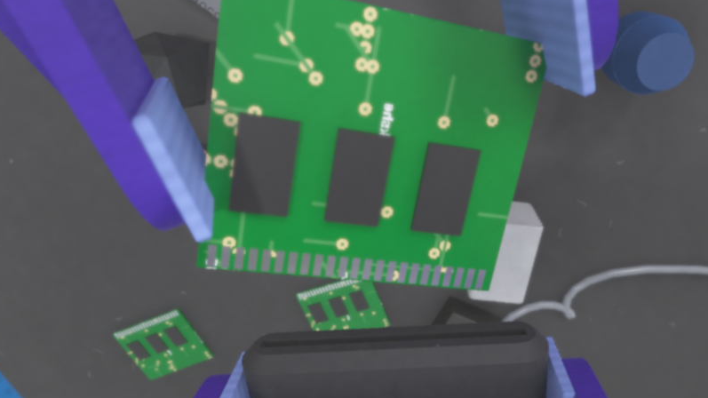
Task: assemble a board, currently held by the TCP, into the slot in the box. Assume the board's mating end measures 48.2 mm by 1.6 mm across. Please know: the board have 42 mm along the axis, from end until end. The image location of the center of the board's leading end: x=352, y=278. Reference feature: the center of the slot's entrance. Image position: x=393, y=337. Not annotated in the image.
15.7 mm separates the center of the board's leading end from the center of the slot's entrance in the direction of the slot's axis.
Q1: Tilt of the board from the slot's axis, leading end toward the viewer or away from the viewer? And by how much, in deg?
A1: 5.6° toward

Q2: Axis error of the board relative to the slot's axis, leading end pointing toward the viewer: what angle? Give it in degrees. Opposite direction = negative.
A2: 5.6

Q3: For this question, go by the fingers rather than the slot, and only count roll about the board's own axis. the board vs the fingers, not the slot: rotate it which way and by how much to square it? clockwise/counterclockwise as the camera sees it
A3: counterclockwise, 2.7°

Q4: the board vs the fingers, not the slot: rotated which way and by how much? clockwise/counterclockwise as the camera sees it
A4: clockwise, 2.7°

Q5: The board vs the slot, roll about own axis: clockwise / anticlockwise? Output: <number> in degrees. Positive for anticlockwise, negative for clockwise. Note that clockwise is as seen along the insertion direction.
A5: 12.5

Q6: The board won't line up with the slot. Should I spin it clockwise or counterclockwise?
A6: Spin it 12.5° clockwise.

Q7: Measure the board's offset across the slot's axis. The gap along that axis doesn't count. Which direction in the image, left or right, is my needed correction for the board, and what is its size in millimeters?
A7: Right, 5.9 mm

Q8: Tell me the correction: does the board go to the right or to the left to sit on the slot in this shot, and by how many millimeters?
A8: To the right, 5.9 millimeters

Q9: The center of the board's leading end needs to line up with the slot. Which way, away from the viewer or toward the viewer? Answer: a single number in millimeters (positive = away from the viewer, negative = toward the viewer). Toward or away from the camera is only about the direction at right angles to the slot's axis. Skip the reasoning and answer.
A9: 4.0

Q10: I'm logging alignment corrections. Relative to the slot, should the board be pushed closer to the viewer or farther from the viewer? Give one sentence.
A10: It should be pushed farther from the viewer.

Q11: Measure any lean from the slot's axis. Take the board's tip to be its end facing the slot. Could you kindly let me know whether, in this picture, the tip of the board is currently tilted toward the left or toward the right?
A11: The tip is tilted toward the left.

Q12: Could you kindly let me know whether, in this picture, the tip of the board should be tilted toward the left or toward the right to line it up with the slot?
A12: The tip should be tilted toward the right.

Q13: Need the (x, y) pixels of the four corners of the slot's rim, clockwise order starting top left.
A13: x=262, y=340, x=525, y=327, x=527, y=334, x=259, y=347

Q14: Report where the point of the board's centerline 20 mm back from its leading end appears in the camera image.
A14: x=373, y=161

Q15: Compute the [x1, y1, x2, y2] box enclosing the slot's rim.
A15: [259, 327, 527, 347]

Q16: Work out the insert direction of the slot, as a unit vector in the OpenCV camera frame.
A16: [0.06, 0.91, 0.40]

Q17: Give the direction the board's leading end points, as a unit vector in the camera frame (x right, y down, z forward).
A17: [-0.19, 0.94, 0.28]

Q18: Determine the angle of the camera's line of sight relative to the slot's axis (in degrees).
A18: 53.2

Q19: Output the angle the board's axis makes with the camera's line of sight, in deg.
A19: 65.5

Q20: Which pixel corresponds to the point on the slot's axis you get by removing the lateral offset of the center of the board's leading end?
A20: x=386, y=262

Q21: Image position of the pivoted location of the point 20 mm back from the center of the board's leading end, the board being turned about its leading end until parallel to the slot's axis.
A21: x=339, y=163

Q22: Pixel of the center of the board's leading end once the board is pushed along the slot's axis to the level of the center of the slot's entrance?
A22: x=361, y=355
